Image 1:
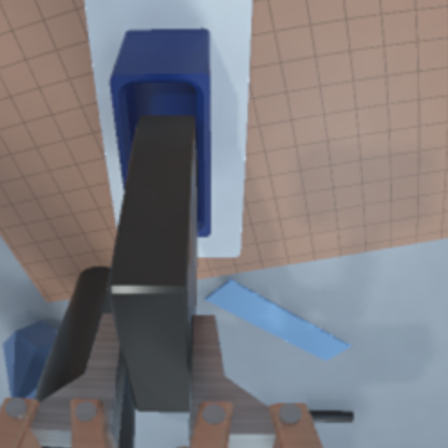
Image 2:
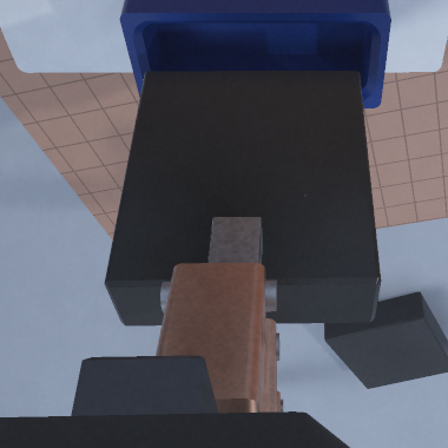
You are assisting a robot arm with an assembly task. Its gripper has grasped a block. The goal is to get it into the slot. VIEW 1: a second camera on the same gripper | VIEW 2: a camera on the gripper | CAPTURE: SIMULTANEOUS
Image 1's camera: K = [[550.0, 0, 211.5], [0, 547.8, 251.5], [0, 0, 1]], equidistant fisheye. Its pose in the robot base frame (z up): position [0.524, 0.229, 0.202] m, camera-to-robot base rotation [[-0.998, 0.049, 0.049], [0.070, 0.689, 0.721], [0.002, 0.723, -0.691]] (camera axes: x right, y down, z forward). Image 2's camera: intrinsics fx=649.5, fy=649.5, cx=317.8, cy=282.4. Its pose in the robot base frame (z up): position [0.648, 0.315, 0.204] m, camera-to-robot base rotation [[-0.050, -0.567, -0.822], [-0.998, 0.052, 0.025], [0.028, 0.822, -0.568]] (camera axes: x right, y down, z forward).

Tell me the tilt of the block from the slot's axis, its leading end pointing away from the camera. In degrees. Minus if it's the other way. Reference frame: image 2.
0
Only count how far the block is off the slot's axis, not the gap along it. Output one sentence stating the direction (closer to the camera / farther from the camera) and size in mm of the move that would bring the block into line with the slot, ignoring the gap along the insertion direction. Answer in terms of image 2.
Move it 2 mm closer to the camera.
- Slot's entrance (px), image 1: (165, 164)
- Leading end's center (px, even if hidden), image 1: (170, 185)
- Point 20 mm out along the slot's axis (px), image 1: (160, 207)
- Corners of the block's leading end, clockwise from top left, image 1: (141, 116), (191, 115), (195, 243), (154, 243)
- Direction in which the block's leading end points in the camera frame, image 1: [0.00, -0.72, 0.69]
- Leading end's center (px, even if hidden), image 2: (254, 94)
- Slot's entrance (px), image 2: (259, 64)
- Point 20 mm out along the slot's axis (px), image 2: (257, 118)
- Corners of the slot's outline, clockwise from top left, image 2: (138, 27), (374, 28), (367, 96), (154, 97)
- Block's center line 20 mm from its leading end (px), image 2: (252, 152)
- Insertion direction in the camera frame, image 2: [-0.03, -0.82, 0.57]
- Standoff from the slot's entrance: 9 mm
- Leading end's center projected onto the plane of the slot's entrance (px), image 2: (255, 71)
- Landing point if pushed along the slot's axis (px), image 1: (172, 167)
